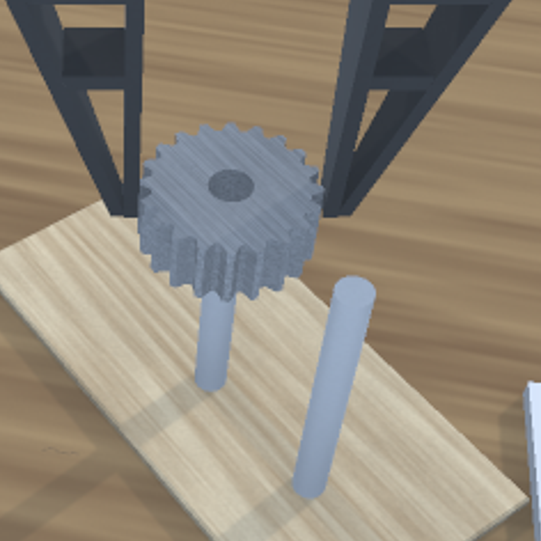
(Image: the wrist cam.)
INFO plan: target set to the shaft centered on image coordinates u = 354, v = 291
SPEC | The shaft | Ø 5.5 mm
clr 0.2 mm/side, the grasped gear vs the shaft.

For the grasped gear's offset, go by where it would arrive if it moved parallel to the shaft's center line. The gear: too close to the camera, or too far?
Too far

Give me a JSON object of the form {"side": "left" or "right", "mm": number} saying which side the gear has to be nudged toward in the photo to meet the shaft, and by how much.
{"side": "right", "mm": 17.9}

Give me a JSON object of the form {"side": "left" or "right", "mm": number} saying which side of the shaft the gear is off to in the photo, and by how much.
{"side": "left", "mm": 17.9}
